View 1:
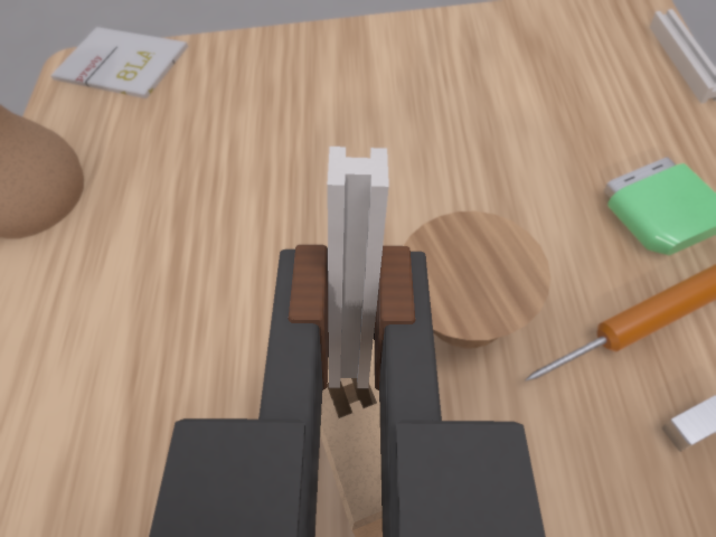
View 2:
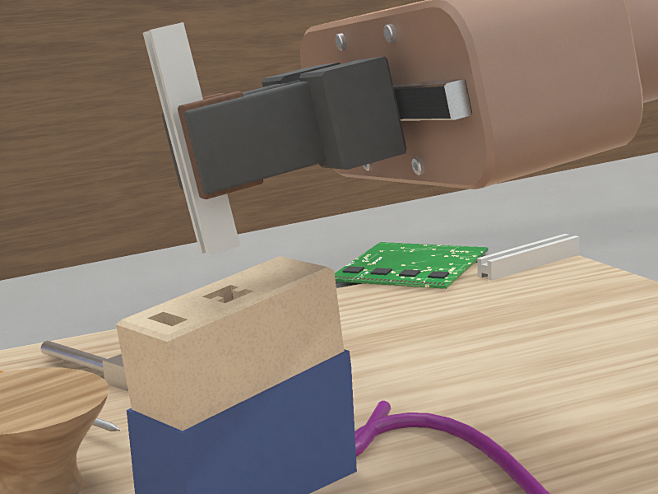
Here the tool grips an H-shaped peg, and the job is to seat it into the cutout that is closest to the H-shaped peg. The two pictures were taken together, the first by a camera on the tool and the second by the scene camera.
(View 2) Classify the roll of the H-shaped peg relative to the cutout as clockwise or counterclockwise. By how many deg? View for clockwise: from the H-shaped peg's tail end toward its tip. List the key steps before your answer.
Across its tip, its midline runs from [204, 254] to [235, 245]
Matched to the cutout, that would run from [207, 254] to [232, 244]
So it's rolled about 20° clockwise
Answer: clockwise, 20 deg
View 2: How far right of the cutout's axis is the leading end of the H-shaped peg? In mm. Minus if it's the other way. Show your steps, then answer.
Tip at [220, 249], cutout at [227, 293]
Gap along the axis ≈ 12.4 mm
Pushed straight in, it lands at [226, 292]
Its miss has a component of 0.8 px left
Scale that way ≈ 3.69 px/mm
Offset = 0.8 / 3.69 = 0.2 mm
Answer: -0.2
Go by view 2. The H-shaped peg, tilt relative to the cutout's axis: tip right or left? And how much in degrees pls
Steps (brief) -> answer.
Tip at [220, 249]
50 mm back along its center line: [173, 67]
If it were straight, that would be at [191, 65]
The difference has a component of 18.6 px left
At about 3.87 px/mm, that's 18.6 / 3.87 = 4.8 mm
Its tail end leans asin(4.8 / 50) = 6° that way, so its tip points right
Answer: right, 6 deg
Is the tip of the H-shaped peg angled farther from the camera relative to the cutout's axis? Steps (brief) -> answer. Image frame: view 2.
If it were straight, the H-shaped peg would be seen about 73° from end-on
It's seen about 81° from end-on
Its tail end leans 81 - 73 = 8° farther from the camera, so its tip points closer to the camera
Answer: no
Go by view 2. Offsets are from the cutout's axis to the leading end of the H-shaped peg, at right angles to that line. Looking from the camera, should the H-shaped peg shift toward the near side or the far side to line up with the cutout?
Near side
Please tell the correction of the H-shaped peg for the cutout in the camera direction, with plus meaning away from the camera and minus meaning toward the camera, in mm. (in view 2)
-1.2 mm
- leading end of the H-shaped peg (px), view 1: [349, 370]
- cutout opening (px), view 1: [351, 393]
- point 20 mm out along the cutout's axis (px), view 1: [338, 354]
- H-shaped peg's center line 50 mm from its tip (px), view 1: [356, 216]
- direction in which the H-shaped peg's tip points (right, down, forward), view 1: [-0.04, 0.64, 0.76]
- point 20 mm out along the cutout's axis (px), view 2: [216, 223]
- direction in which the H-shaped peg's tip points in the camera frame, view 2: [0.23, 0.96, 0.17]
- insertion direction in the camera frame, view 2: [0.12, 0.95, 0.30]
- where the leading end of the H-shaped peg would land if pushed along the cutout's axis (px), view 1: [356, 393]
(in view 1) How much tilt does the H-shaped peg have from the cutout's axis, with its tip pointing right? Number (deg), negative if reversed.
-10
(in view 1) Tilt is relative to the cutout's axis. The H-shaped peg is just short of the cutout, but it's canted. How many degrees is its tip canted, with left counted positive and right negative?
+10°
